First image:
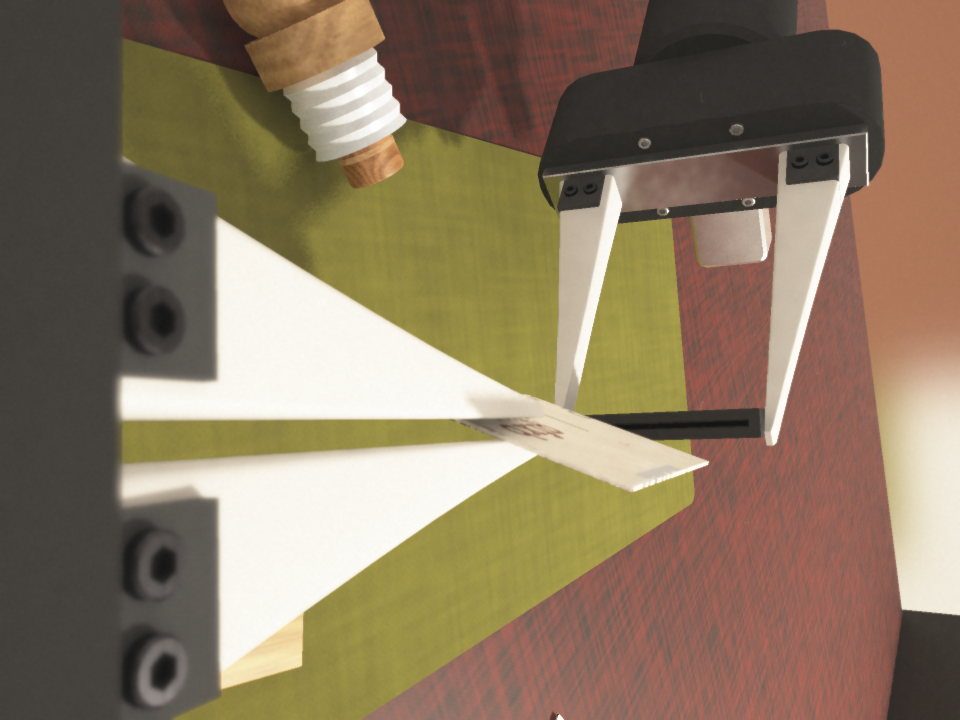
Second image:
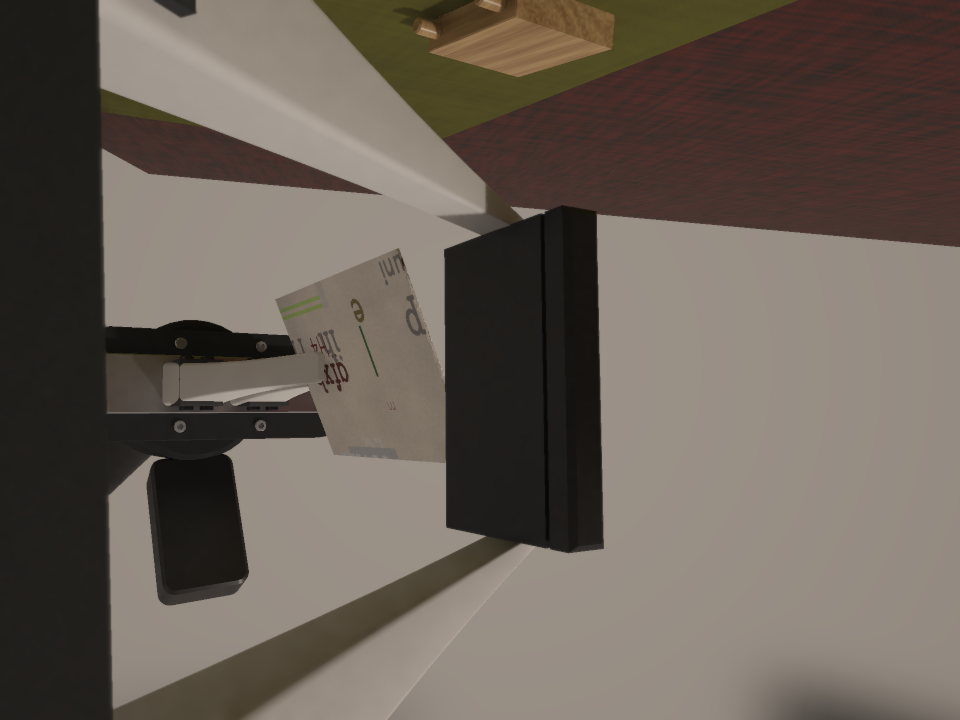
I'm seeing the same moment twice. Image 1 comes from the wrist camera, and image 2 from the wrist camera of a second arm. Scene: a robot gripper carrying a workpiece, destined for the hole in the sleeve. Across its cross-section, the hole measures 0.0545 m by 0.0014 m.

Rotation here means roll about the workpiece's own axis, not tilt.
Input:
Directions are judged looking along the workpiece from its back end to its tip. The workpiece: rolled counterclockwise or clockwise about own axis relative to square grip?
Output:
Clockwise
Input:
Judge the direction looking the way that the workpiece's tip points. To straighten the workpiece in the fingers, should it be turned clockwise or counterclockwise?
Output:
Counterclockwise
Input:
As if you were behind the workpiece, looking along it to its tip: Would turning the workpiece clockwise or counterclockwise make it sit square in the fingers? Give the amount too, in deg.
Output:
22 degrees counterclockwise
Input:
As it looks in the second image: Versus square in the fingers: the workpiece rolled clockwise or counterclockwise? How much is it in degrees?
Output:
22 degrees counterclockwise
